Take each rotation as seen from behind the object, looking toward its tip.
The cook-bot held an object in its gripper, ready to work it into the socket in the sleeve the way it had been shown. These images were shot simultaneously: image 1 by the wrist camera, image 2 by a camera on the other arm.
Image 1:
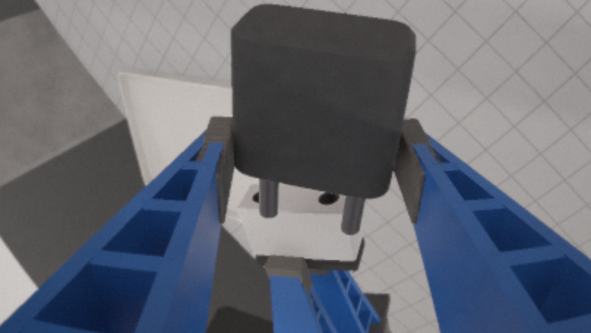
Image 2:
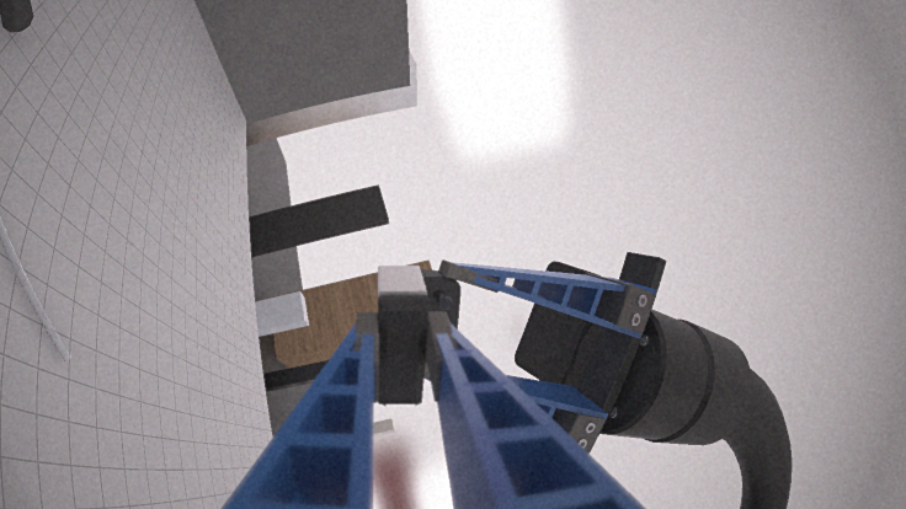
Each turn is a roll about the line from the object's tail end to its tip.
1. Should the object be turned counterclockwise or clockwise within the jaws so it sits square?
Counterclockwise
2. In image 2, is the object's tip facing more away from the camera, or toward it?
Toward
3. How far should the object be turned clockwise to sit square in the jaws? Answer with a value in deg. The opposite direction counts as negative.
-15
